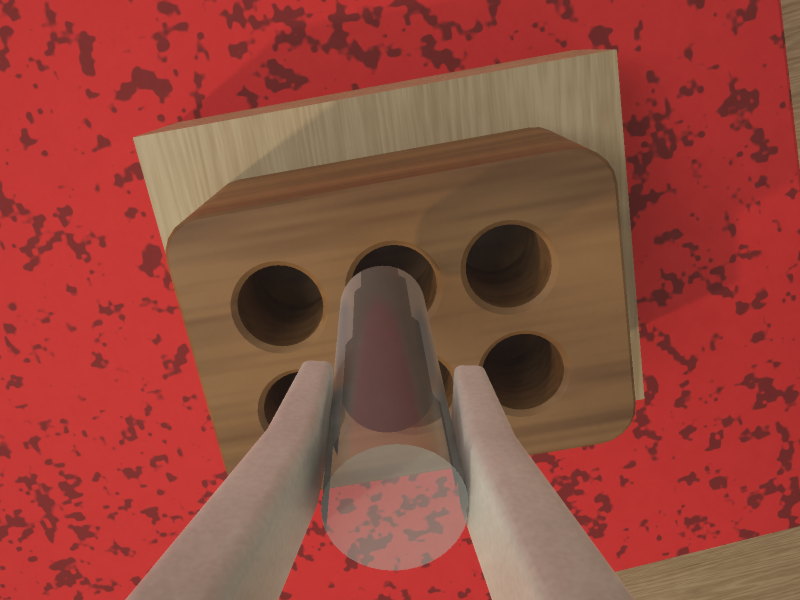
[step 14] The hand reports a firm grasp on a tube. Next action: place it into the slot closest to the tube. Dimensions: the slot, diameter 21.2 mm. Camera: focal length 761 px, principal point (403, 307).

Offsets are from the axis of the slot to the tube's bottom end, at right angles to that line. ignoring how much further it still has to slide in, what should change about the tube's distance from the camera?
make it farther
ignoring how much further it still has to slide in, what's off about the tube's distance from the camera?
it's too close
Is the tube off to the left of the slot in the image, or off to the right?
It's off to the left.
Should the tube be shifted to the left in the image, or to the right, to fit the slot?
It should be shifted to the right.
